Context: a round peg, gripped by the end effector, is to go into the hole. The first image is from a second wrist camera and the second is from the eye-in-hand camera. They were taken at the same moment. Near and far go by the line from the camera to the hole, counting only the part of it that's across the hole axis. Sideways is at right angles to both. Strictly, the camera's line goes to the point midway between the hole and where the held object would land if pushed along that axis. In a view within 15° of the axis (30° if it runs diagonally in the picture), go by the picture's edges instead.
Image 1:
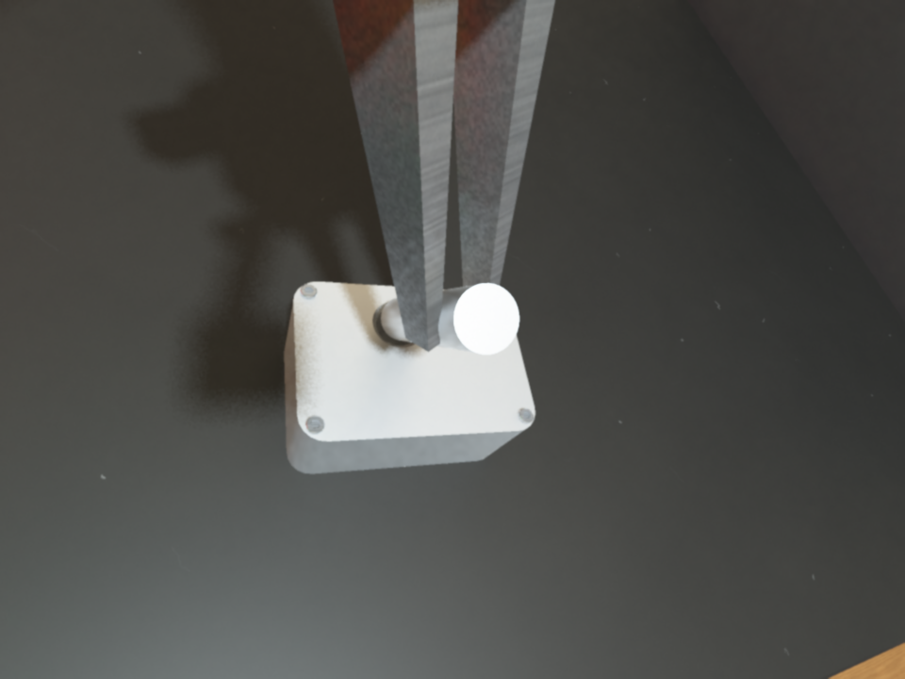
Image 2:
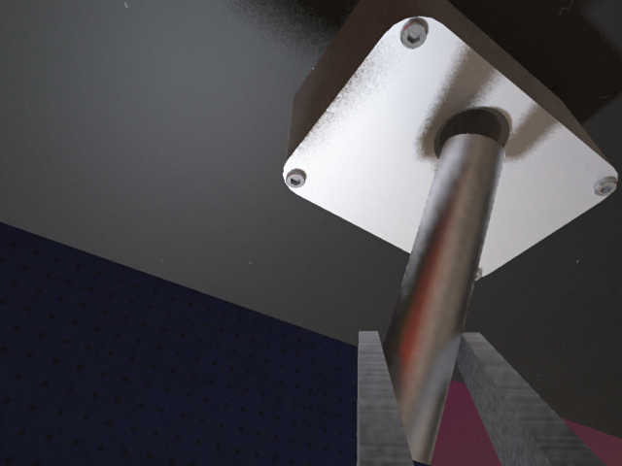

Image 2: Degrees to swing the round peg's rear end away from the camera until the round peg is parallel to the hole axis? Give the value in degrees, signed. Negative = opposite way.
-11

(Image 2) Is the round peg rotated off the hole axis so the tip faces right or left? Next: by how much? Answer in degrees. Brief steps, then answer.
Tip at (473, 152)
50 mm back along its center line: (426, 322)
If it were straight, that would be at (532, 298)
The difference has a component of 113.3 px left
At about 4.71 px/mm, that's 113.3 / 4.71 = 24.1 mm
Its rear end leans asin(24.1 / 50) = 29° that way, so its tip points right
Final answer: right, 29 degrees
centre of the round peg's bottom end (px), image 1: (402, 318)
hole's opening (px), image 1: (398, 324)
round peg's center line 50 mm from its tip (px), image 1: (445, 318)
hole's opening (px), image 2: (471, 139)
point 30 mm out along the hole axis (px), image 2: (500, 209)
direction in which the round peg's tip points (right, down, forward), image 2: [0.34, -0.89, 0.31]
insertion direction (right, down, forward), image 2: [0.02, -0.72, 0.70]
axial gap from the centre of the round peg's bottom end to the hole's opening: 5.6 mm
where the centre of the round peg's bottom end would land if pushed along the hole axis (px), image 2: (468, 141)
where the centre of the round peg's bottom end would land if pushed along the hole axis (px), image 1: (398, 325)

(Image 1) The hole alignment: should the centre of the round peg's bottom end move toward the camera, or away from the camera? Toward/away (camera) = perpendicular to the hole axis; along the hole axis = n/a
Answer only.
away

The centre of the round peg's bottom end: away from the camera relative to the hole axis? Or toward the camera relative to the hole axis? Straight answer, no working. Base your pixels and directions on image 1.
toward
